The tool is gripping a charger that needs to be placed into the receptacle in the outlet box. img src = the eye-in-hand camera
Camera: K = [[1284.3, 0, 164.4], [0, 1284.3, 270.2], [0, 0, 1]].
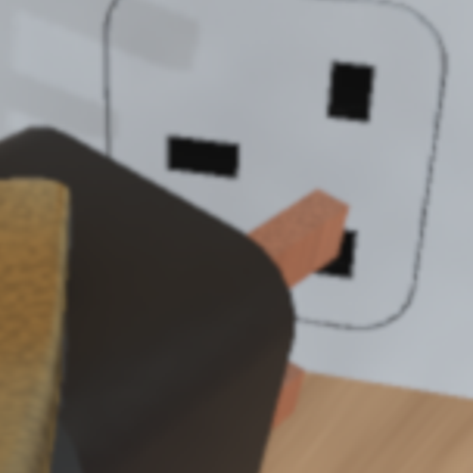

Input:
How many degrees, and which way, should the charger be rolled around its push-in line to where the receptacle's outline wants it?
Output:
8° counterclockwise.

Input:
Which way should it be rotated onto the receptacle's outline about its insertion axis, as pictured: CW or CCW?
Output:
CCW

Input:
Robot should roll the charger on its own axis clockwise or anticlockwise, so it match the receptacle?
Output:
anticlockwise

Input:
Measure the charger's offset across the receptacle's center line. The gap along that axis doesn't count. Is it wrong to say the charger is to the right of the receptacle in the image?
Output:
No

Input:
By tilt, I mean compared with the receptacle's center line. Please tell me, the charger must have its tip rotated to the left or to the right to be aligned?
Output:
To the left.

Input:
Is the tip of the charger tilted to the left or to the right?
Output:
The tip is tilted to the right.

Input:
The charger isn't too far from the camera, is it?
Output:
Yes, it is.

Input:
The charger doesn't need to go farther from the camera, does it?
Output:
No, it doesn't.
